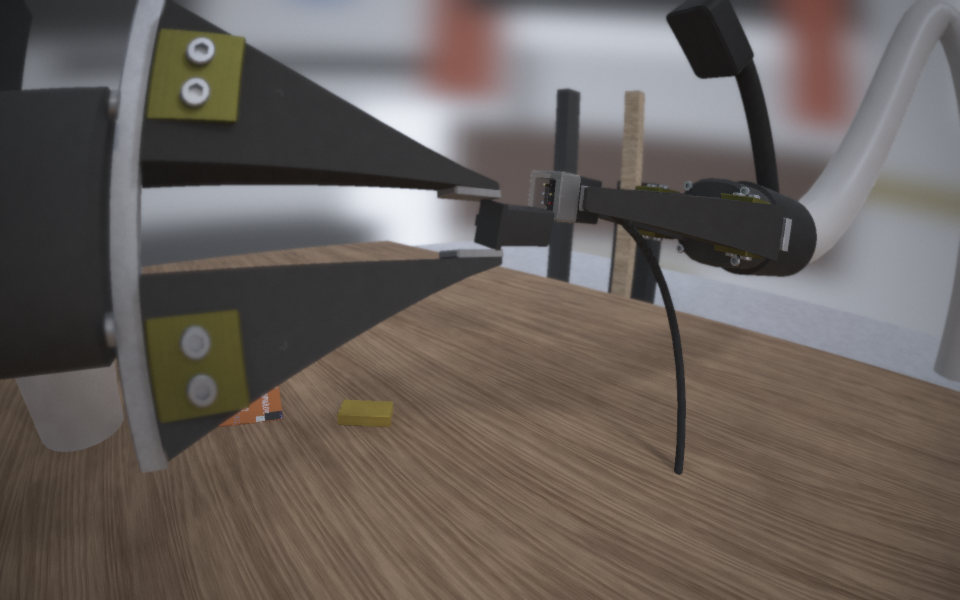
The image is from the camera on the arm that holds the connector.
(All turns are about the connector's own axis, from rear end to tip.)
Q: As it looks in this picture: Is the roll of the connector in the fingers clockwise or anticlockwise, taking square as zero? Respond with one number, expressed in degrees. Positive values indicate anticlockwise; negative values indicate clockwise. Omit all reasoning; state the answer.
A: -17
